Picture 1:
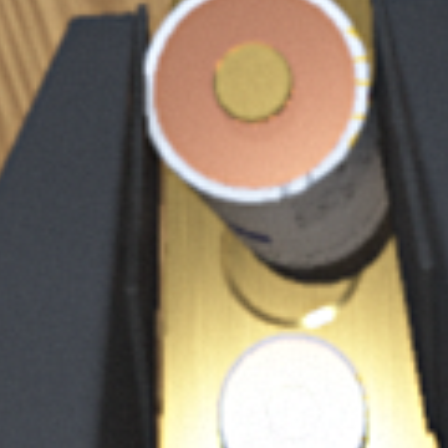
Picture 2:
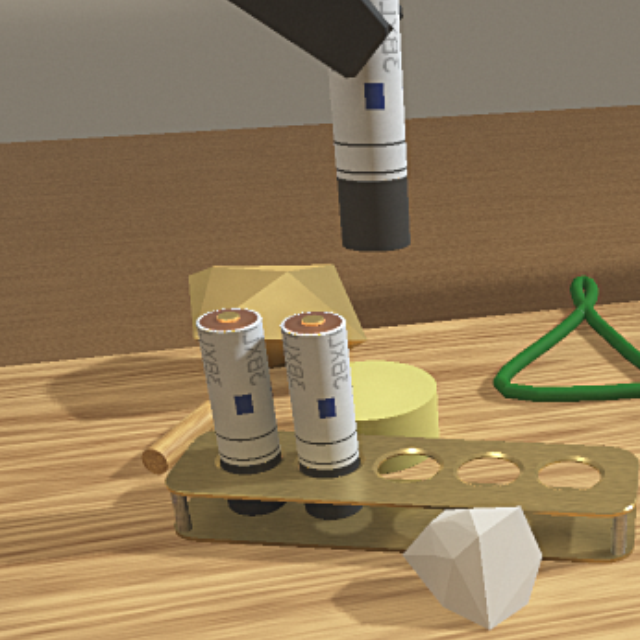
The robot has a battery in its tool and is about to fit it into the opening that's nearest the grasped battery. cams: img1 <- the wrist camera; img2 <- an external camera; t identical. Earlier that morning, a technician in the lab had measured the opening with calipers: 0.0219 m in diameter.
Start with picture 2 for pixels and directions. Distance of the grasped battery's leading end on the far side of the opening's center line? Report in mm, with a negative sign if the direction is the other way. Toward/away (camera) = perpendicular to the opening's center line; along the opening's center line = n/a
-2.3

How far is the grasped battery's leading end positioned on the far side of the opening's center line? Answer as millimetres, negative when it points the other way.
-2.3

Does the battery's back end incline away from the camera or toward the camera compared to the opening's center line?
Away
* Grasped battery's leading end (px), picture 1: (318, 201)
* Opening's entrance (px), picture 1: (292, 251)
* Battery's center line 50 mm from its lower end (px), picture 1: (277, 126)
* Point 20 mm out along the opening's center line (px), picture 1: (292, 234)
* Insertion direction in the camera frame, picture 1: [0.00, 0.39, 0.92]
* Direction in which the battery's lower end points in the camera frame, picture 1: [0.10, 0.38, 0.92]
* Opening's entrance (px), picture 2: (408, 465)
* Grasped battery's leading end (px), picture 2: (376, 245)
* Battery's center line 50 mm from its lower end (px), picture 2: (365, 69)
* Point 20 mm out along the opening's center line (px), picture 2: (404, 413)
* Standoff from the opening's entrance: 79.4 mm
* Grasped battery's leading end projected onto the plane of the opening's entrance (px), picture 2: (394, 469)
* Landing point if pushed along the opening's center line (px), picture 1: (312, 277)

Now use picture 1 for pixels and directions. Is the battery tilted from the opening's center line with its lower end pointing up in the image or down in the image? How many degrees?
0°
